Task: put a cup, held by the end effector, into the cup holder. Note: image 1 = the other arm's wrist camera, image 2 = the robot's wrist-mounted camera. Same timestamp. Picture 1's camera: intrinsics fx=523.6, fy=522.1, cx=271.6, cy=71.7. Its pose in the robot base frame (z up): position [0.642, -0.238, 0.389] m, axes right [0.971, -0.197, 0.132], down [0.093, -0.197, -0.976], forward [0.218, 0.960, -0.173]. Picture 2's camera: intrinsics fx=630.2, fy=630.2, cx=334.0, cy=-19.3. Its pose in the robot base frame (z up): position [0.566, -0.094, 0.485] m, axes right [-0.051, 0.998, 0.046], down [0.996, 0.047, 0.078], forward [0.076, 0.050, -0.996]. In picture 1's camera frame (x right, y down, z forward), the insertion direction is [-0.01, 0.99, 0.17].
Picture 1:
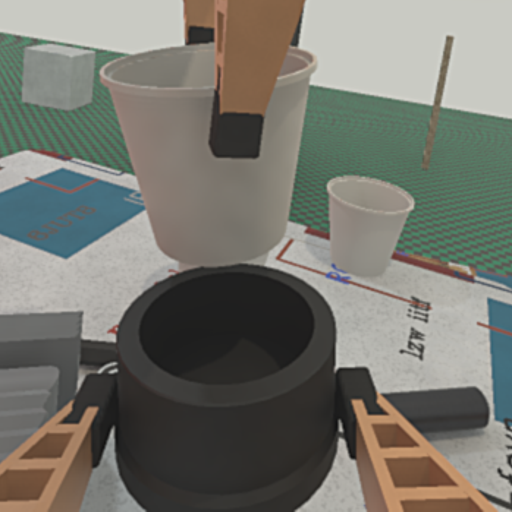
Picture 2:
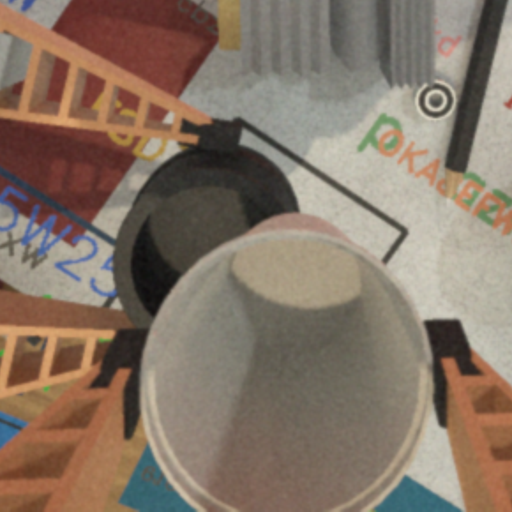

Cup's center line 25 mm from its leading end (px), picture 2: (292, 322)
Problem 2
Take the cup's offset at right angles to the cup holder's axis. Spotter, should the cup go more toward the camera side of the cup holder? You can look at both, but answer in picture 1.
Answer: Yes
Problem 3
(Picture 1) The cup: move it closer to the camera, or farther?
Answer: Closer
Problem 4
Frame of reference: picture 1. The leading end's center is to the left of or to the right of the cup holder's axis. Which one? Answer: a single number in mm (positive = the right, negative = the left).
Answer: -1
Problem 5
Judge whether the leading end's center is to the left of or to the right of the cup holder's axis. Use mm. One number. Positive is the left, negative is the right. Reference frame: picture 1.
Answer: 1
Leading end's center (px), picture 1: (221, 228)
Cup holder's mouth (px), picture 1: (227, 319)
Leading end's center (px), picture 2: (295, 284)
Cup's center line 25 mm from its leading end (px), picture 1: (216, 151)
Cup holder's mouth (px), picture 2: (206, 261)
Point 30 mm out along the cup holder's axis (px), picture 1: (226, 210)
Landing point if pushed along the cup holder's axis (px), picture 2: (294, 266)
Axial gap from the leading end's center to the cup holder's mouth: 12 mm
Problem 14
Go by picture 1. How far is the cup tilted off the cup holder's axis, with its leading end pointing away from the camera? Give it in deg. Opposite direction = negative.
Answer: 3.2
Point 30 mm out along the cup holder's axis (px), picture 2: (192, 308)
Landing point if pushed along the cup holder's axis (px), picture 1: (222, 265)
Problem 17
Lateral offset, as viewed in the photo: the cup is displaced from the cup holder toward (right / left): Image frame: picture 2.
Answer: Right
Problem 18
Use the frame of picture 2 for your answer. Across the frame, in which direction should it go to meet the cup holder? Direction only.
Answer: left
